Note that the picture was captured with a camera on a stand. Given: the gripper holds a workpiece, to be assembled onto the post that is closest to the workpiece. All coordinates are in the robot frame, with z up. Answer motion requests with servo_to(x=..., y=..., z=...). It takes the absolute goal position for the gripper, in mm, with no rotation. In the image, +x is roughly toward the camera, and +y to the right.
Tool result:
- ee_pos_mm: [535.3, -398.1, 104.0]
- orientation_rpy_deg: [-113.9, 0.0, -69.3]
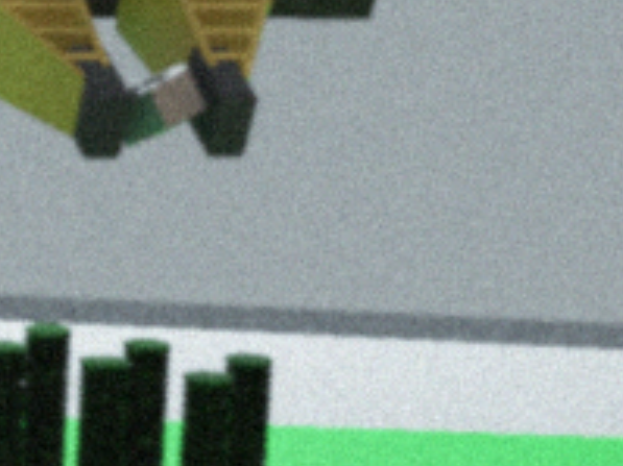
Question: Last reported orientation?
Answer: [-113.9, 0.0, -69.3]
